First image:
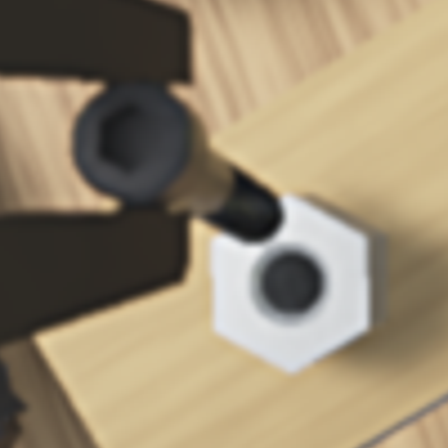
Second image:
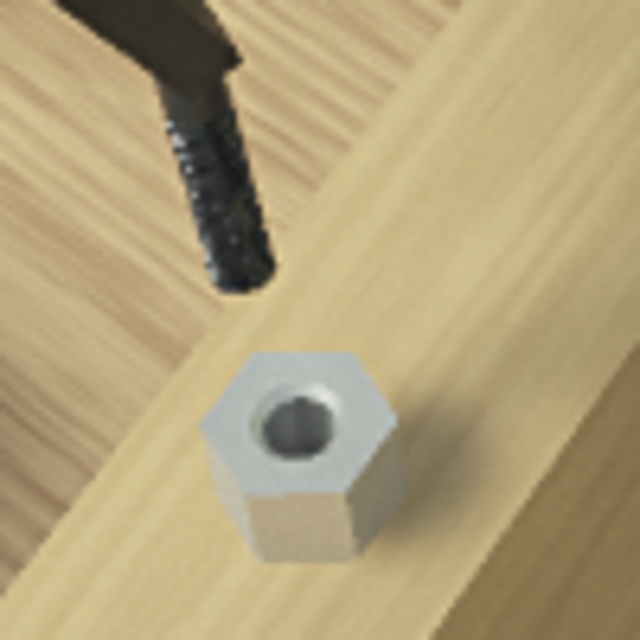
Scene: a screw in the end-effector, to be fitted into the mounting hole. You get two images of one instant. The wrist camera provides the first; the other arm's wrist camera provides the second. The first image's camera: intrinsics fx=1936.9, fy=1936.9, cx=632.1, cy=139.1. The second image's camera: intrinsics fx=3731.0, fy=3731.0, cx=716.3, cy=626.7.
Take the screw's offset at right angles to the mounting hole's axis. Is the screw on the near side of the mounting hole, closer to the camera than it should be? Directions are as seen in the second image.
No
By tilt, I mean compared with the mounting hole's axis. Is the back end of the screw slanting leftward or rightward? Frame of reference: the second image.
It slants leftward.
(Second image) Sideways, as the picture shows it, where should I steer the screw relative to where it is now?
Further right
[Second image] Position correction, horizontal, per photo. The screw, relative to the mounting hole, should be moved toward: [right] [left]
Right
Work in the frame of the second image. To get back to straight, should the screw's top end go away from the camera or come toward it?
Toward
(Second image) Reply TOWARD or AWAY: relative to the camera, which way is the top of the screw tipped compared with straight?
AWAY
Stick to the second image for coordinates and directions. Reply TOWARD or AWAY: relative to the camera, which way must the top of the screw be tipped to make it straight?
TOWARD
